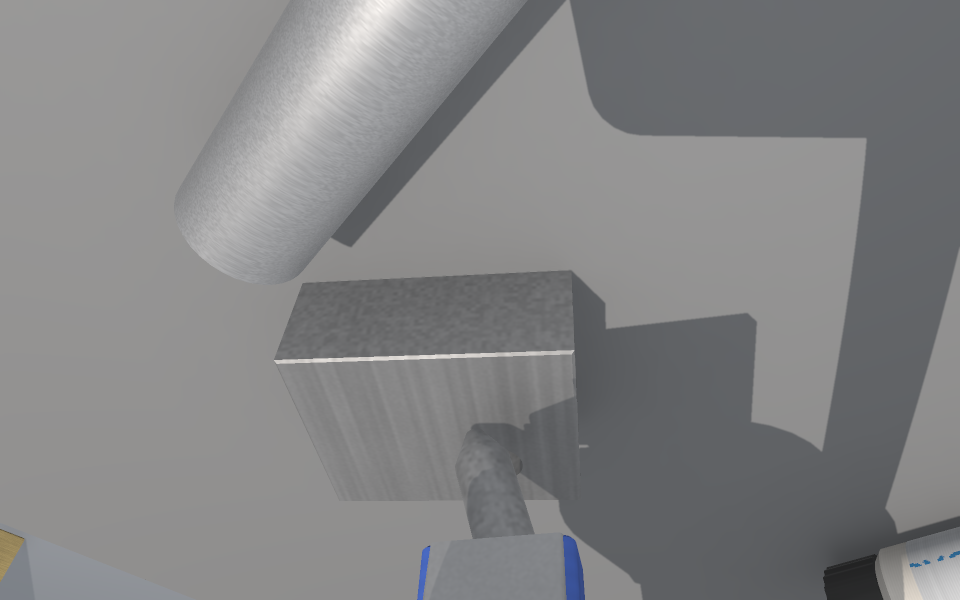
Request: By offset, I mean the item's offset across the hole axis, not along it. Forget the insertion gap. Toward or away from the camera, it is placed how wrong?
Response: Too much toward the camera

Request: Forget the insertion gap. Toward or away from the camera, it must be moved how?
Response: Away from the camera

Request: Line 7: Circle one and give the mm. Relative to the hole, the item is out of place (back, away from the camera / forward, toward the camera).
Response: Forward, toward the camera, 11.3 mm

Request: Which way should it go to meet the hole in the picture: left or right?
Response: Right

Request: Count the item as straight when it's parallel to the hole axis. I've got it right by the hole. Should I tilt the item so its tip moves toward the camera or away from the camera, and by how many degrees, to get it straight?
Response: Tip away from the camera, 5°

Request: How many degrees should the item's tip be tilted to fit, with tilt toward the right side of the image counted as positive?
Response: 18°
